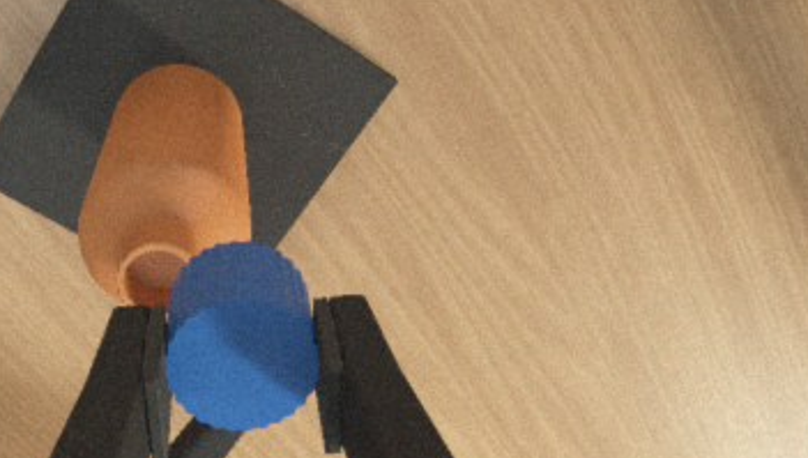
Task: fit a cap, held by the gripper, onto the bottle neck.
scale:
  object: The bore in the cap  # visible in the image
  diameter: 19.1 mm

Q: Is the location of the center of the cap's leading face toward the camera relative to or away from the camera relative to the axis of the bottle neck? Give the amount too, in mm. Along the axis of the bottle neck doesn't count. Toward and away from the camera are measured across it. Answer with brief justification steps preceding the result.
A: Leading end at (239,303), bottle neck at (158,282)
Gap along the axis ≈ 31.9 mm
Pushed straight on, it lands at (235,224)
Its miss has a component of 61.4 px toward the camera
Scale that way ≈ 4.58 px/mm
Offset = 61.4 / 4.58 = 13.4 mm
Final answer: Toward, 13.4 mm
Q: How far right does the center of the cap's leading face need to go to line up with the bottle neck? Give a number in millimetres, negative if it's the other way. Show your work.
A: Leading end at (239,303), bottle neck at (158,282)
Gap along the axis ≈ 31.9 mm
Pushed straight on, it lands at (235,224)
Its miss has a component of 74.2 px right
Scale that way ≈ 5.09 px/mm
Offset = 74.2 / 5.09 = 14.6 mm
Final answer: -14.6
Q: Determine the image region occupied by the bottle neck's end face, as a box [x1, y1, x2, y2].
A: [115, 243, 201, 320]
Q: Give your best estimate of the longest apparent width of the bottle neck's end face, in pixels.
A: 86 px
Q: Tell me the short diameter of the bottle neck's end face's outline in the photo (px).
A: 76 px
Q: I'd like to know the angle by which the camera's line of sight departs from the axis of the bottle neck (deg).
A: 28°
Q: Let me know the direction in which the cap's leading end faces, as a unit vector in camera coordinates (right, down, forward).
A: [-0.02, -0.52, 0.85]
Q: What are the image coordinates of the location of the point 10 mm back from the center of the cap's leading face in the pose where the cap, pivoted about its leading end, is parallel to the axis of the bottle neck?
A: (240,334)
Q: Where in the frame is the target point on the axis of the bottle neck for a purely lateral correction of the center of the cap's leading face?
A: (148,368)
